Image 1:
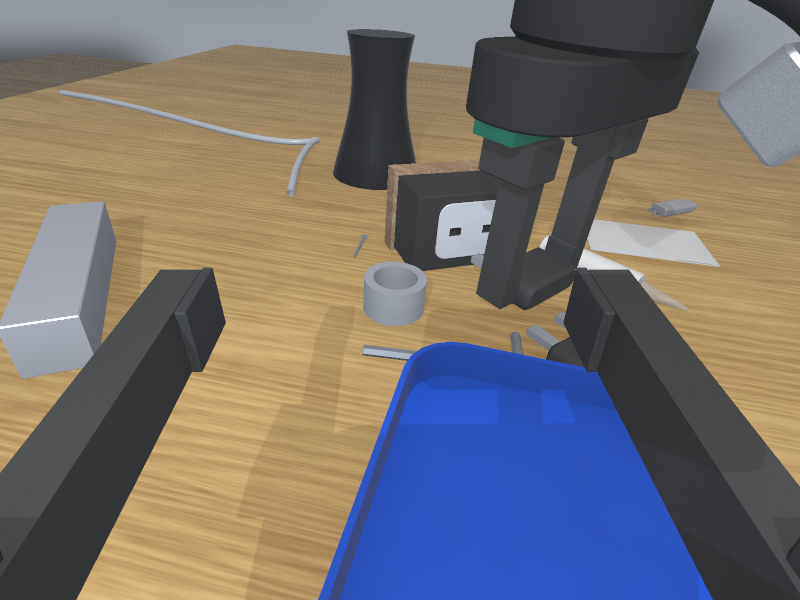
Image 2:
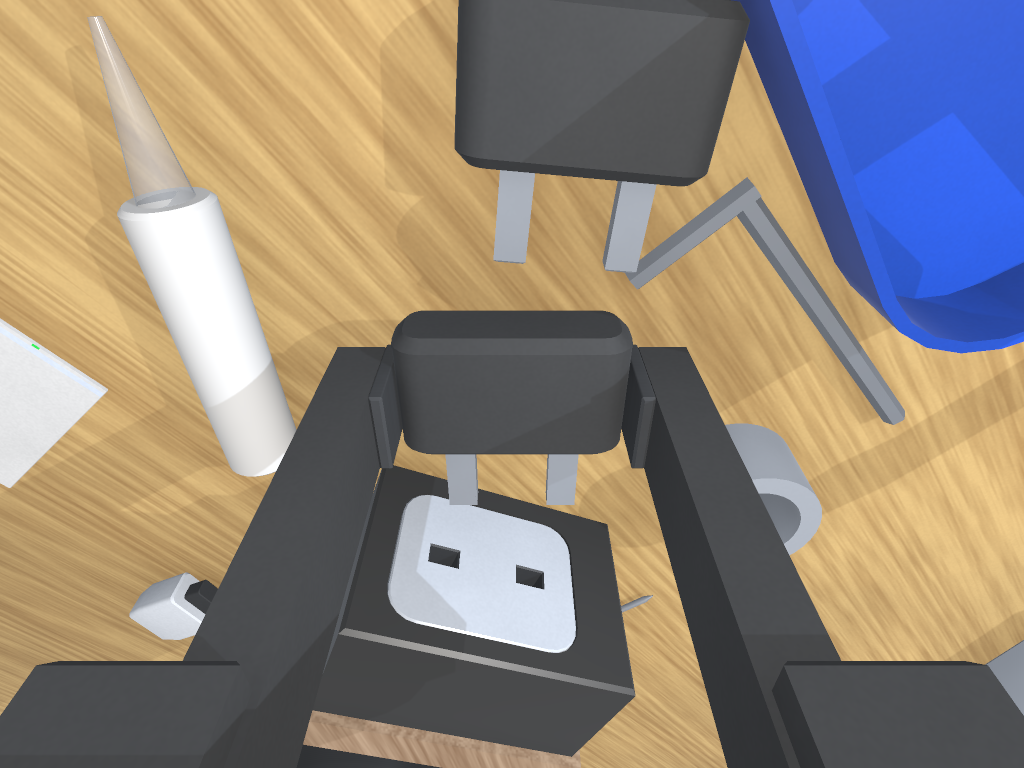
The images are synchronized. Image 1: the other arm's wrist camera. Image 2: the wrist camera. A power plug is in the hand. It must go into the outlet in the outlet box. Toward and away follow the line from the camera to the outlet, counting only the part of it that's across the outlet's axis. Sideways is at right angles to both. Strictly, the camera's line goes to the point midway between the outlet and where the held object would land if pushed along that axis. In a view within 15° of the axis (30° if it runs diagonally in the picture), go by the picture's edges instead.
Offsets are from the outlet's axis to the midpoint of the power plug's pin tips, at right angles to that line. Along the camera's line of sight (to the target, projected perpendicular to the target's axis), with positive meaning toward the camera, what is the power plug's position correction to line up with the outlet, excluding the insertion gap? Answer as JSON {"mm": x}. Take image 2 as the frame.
{"mm": 4.0}

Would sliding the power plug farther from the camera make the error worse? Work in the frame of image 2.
Yes

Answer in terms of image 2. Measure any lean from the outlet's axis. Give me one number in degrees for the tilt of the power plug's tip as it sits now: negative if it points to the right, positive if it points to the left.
-20°

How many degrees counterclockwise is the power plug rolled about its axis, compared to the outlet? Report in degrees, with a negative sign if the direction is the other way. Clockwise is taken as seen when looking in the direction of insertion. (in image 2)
0
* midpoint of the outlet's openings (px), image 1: [471, 230]
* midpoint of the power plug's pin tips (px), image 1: [487, 251]
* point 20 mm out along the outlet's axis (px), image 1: [487, 245]
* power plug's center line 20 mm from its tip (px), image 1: [514, 267]
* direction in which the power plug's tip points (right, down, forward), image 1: [-0.64, -0.49, 0.59]
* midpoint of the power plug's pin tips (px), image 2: [512, 499]
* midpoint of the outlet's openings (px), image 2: [488, 566]
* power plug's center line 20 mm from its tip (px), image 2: [512, 432]
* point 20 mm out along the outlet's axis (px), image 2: [518, 514]
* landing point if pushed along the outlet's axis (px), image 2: [484, 549]
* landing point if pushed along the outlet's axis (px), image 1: [472, 237]

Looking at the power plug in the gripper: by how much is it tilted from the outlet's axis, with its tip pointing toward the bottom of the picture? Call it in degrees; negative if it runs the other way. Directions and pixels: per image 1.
13
